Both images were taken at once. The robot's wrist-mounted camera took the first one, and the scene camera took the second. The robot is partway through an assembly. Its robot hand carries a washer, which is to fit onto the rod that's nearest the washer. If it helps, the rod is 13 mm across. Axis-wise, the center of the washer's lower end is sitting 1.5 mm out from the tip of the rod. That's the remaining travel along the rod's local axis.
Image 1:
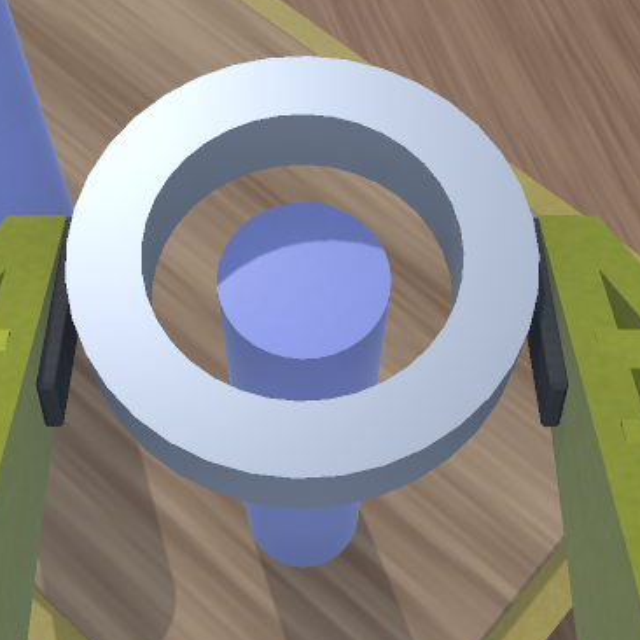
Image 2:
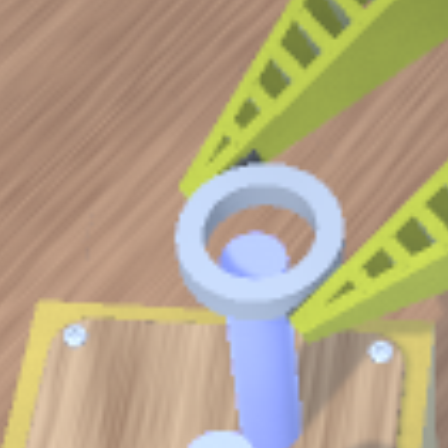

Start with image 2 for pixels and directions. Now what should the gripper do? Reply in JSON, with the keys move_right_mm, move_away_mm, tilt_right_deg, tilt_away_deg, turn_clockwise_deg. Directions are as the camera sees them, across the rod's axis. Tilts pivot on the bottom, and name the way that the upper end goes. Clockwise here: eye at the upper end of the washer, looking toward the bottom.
{"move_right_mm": -1.8, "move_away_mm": -0.8, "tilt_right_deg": 0, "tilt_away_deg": 0, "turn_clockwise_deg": 0}
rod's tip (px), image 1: [303, 278]
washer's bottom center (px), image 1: [302, 293]
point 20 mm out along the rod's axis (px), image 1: [304, 132]
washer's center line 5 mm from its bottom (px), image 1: [302, 262]
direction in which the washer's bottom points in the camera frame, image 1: [0.00, 0.46, 0.89]
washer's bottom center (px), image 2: [262, 251]
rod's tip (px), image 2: [253, 260]
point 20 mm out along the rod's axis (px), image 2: [247, 200]
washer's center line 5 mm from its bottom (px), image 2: [260, 236]
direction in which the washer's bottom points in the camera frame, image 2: [-0.06, 0.70, 0.71]
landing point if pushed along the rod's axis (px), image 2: [262, 255]
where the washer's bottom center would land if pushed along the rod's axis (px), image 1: [302, 302]
